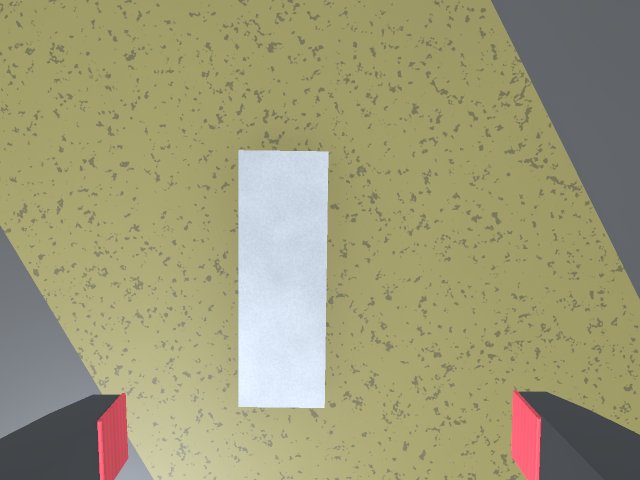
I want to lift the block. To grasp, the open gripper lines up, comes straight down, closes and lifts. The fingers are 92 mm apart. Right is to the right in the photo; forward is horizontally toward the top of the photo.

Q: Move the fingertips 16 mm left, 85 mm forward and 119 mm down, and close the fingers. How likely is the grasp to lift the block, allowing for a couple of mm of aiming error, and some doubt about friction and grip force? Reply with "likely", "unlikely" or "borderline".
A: unlikely

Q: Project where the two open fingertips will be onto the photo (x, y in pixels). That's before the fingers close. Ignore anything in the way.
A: (169, 111) and (392, 109)

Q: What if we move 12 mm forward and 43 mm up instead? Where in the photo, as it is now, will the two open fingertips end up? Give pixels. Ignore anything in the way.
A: (46, 459) and (593, 455)

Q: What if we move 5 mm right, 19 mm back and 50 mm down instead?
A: (193, 417) and (478, 415)

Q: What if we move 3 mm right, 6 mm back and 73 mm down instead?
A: (197, 360) and (456, 358)
